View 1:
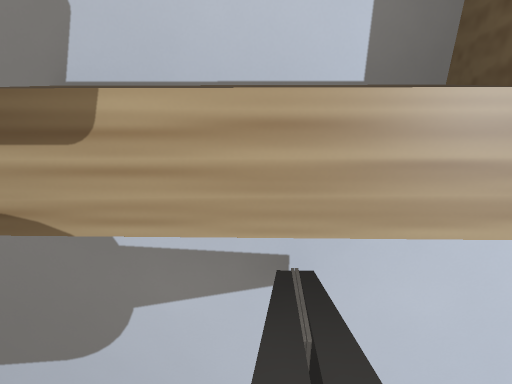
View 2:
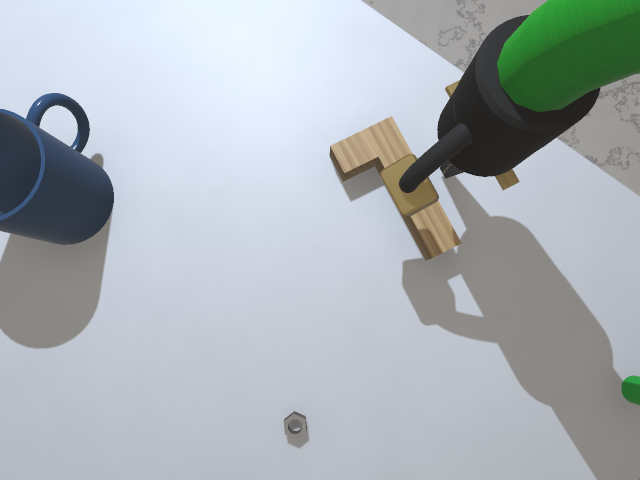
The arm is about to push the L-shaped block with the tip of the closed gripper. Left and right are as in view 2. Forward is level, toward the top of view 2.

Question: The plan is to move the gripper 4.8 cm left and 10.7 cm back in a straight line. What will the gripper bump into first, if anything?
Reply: The L-shaped block
